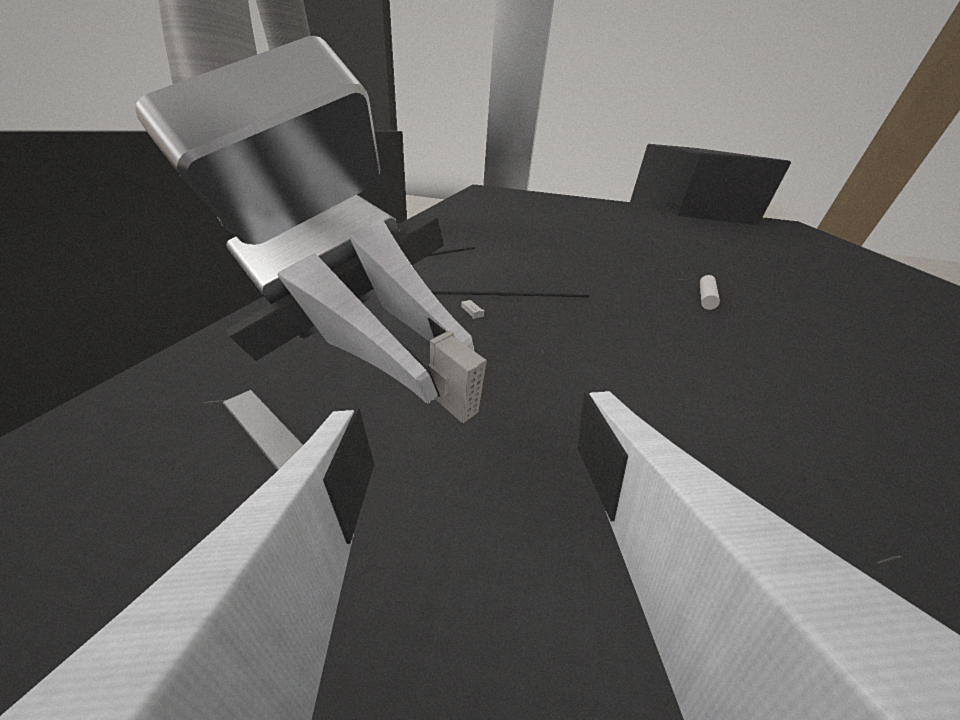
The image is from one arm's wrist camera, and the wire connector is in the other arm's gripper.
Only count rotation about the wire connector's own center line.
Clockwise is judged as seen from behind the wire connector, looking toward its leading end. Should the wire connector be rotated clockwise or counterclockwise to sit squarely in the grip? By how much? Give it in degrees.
clockwise, 17 deg
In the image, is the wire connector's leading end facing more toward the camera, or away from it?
toward
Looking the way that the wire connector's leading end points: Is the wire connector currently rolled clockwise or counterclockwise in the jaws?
counterclockwise
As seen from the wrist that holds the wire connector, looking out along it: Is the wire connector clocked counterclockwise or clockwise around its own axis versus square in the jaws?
counterclockwise
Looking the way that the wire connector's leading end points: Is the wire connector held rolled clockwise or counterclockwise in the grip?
counterclockwise
